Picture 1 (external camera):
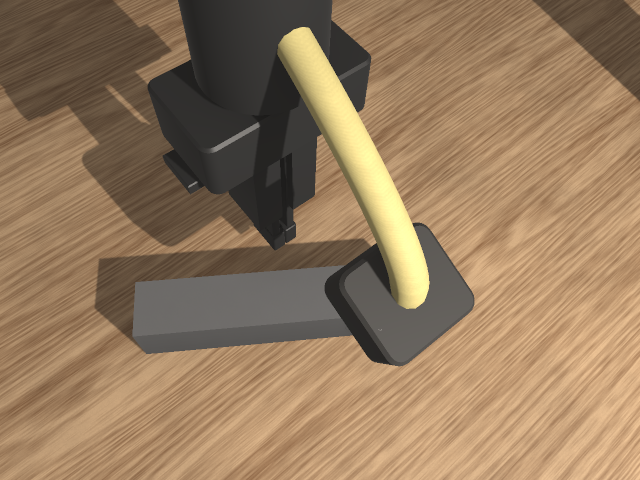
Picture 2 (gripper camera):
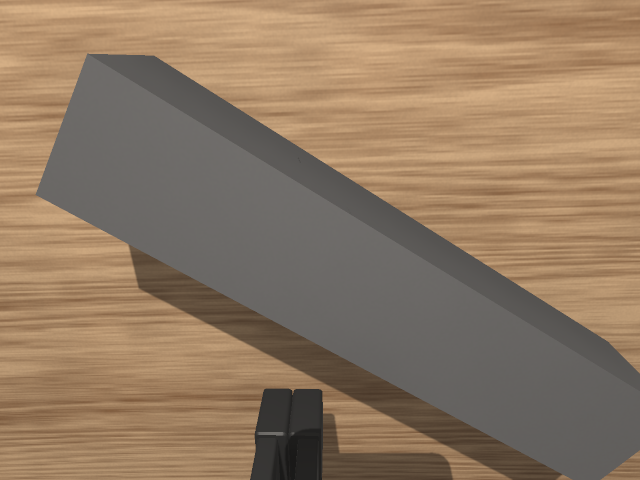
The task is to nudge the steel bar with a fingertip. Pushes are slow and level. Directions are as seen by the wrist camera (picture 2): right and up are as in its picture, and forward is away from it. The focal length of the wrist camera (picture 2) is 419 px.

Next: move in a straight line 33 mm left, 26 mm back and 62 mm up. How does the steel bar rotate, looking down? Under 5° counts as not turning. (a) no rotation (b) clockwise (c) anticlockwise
b

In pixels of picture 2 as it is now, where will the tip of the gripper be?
[142, 196]

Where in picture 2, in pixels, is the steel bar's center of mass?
[383, 284]

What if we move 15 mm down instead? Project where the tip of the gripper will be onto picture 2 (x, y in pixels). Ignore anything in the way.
[294, 471]
